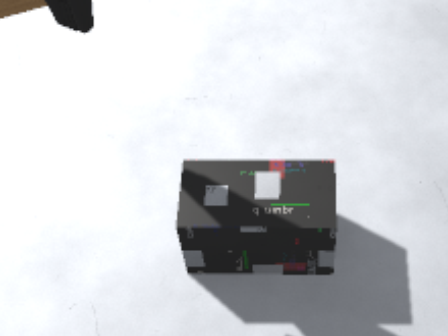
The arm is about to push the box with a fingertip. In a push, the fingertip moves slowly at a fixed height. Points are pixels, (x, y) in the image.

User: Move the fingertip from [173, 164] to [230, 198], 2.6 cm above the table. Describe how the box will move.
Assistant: It slides, and turns counterclockwise by about 15° (seen from above).
